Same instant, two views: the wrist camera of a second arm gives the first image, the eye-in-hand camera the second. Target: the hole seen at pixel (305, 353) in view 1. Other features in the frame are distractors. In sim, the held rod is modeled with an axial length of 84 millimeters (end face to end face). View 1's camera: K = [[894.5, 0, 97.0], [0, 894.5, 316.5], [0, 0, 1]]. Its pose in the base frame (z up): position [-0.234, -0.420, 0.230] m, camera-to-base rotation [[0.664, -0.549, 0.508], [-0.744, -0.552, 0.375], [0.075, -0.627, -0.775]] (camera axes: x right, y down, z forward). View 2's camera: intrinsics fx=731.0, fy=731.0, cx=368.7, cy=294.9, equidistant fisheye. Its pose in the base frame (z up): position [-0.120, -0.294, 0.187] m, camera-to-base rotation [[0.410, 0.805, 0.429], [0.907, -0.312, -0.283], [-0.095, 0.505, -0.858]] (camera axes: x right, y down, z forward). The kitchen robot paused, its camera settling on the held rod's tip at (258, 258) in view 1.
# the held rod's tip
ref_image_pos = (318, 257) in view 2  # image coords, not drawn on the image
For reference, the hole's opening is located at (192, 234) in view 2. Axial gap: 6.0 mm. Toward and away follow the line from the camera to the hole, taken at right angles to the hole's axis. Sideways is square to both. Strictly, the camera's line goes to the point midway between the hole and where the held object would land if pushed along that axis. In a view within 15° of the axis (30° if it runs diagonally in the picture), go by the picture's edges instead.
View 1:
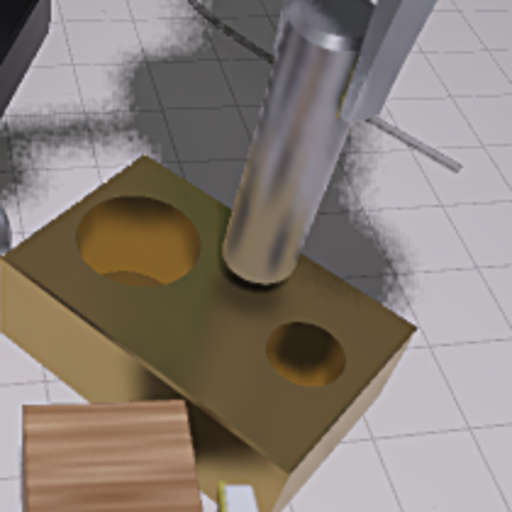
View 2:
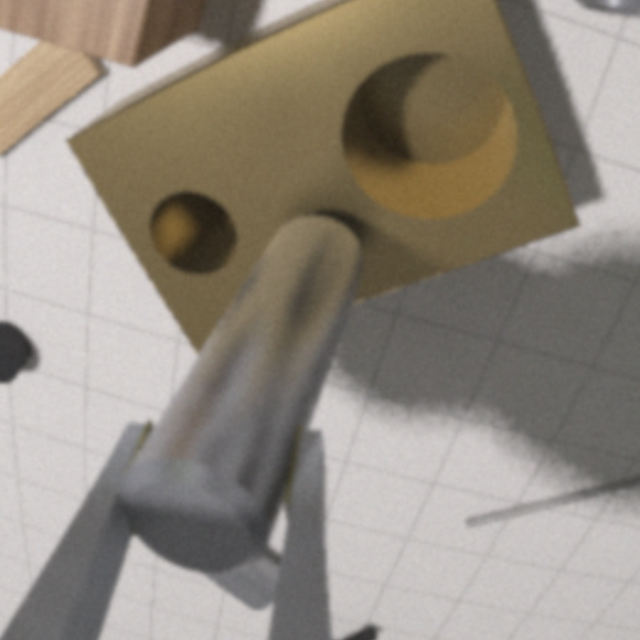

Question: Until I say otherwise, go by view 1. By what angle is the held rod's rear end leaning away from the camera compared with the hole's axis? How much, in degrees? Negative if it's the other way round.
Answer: -4
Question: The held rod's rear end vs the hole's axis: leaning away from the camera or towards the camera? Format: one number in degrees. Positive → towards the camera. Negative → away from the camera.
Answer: 4
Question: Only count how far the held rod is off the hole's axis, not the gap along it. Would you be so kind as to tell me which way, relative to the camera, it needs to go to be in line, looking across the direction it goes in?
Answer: Toward the camera
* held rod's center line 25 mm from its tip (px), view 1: (277, 199)
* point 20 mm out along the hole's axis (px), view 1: (325, 307)
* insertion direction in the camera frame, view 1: [-0.07, 0.63, 0.78]
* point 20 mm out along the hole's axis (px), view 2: (165, 274)
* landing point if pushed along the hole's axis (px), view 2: (322, 245)
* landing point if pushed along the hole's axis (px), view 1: (253, 271)
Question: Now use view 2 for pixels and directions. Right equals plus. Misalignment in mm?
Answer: 28.5 mm
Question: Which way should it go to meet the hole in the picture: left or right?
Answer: Left
